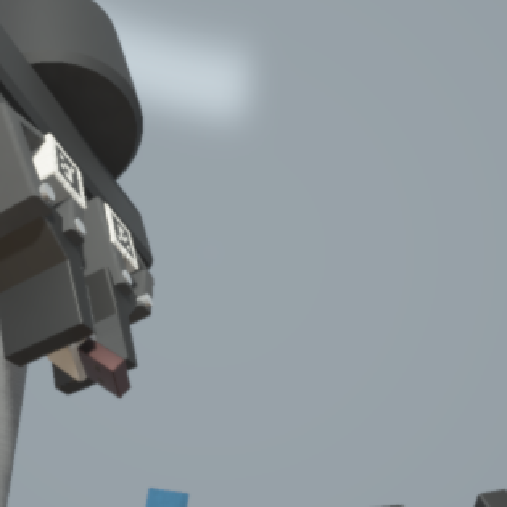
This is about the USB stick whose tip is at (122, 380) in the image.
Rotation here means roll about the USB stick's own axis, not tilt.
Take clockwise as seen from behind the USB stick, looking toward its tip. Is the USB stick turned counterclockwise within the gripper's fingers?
yes
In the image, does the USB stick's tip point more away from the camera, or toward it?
toward
